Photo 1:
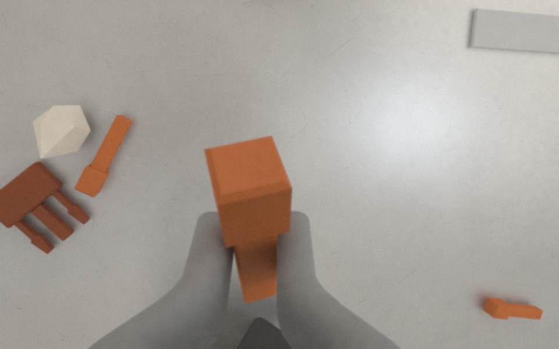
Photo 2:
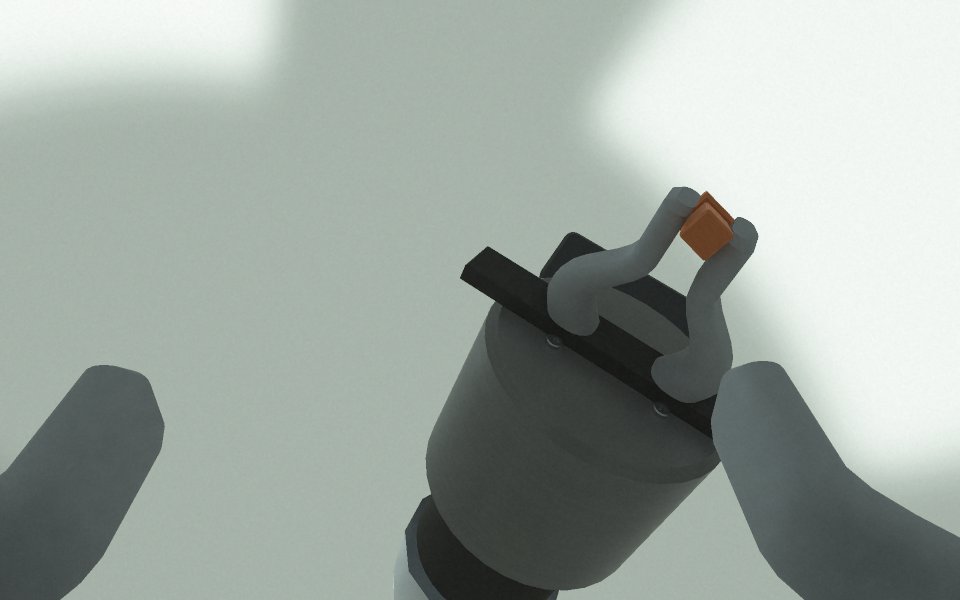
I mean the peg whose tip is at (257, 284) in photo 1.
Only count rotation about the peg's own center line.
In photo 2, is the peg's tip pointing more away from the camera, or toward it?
Toward
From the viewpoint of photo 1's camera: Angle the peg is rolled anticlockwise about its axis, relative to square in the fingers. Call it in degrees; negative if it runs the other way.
16
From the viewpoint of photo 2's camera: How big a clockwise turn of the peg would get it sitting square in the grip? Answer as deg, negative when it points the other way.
-16
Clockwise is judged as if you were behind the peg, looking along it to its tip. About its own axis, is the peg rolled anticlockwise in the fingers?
Yes
